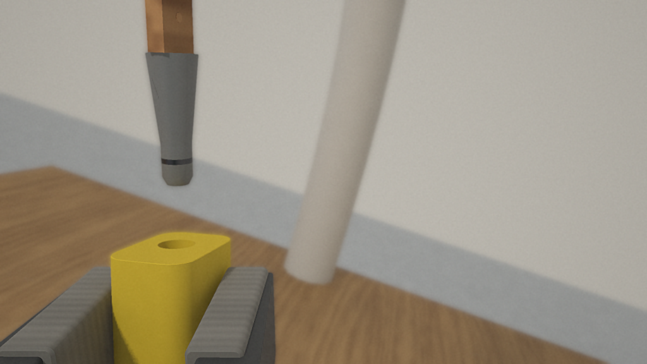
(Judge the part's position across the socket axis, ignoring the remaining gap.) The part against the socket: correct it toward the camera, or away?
toward the camera
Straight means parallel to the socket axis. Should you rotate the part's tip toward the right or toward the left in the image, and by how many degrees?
Toward the left, 2°
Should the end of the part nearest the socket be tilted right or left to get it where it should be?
left
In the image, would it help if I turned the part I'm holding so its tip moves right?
No
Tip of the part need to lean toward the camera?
Yes
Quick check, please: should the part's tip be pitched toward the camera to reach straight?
Yes
